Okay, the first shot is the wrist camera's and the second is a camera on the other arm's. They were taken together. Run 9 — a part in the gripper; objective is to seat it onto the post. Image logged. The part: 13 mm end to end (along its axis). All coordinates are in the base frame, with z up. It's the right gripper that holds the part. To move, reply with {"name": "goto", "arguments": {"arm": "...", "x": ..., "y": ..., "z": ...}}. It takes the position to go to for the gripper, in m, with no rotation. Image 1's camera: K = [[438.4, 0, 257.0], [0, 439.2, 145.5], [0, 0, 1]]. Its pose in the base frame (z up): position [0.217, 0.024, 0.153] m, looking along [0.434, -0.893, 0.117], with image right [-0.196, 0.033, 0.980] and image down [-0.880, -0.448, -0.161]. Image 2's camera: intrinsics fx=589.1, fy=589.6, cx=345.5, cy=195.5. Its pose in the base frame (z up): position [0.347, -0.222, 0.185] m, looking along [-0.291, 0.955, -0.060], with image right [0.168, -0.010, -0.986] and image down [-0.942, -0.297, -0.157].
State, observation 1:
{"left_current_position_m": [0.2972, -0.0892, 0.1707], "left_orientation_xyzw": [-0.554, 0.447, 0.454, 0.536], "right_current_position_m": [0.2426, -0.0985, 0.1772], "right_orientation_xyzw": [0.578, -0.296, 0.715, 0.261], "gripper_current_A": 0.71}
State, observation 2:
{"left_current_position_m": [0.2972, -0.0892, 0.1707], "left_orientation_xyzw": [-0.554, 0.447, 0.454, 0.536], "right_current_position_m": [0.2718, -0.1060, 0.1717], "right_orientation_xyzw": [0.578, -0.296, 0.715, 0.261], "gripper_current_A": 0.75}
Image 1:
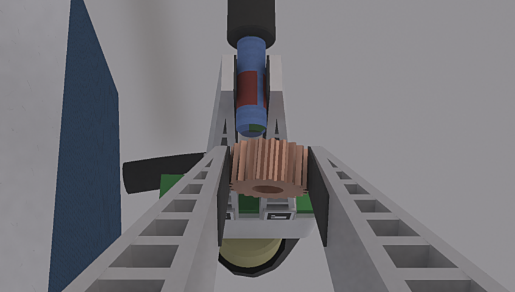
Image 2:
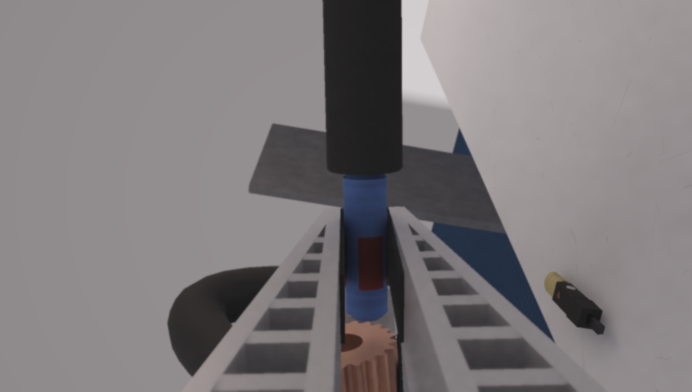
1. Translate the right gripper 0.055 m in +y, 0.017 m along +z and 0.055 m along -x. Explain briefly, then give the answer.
Now at [0.2718, -0.1060, 0.1717]
Move by [-0.0550, 0.0550, 0.0170]
x: 0.2718 - 0.0550 = 0.2168
y: -0.1060 + 0.0550 = -0.0510
z: 0.1717 + 0.0170 = 0.1887
Answer: {"name": "goto", "arguments": {"arm": "right", "x": 0.2168, "y": -0.0510, "z": 0.1887}}
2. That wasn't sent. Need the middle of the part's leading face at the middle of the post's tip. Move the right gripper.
{"name": "goto", "arguments": {"arm": "right", "x": 0.2774, "y": -0.1022, "z": 0.1665}}
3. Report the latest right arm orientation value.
[0.578, -0.296, 0.715, 0.261]
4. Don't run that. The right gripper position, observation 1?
[0.2426, -0.0985, 0.1772]
